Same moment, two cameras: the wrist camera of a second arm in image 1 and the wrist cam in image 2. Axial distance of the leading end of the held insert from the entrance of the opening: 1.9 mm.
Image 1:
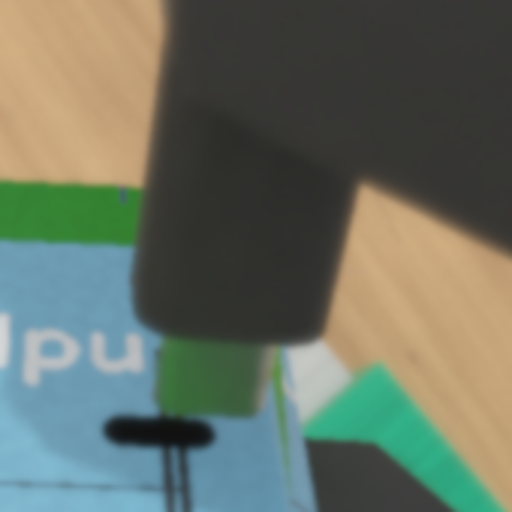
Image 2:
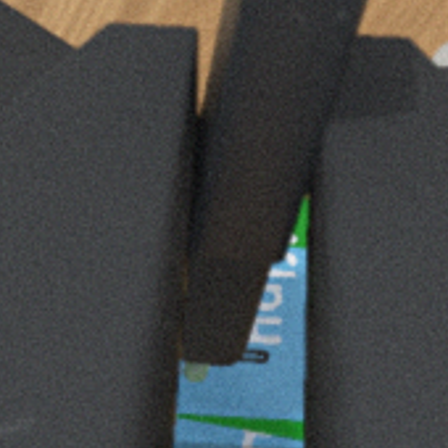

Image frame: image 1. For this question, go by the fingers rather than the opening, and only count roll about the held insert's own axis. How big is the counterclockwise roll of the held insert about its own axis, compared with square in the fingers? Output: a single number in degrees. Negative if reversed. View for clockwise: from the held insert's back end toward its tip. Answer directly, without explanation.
0
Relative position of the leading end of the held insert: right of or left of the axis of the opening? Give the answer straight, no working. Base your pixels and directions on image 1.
right
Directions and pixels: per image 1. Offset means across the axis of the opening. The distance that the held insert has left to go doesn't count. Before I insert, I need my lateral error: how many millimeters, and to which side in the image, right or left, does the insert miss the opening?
1.9 mm, right
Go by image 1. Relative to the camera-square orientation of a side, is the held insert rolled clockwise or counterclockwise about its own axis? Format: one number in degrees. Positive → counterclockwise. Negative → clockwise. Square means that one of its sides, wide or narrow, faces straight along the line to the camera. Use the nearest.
12
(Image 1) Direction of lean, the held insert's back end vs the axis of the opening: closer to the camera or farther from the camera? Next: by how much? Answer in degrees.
8° farther
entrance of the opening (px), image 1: [159, 432]
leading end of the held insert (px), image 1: [207, 404]
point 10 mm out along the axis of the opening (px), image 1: [183, 263]
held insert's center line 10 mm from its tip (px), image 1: [243, 210]
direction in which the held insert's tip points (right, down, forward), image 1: [-0.09, 0.82, 0.57]
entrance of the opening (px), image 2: [198, 346]
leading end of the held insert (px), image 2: [196, 354]
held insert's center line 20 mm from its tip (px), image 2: [237, 195]
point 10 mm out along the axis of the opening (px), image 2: [198, 269]
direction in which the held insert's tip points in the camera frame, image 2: [-0.16, 0.73, 0.66]
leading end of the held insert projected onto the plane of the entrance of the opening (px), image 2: [196, 368]
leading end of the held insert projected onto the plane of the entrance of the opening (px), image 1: [202, 433]
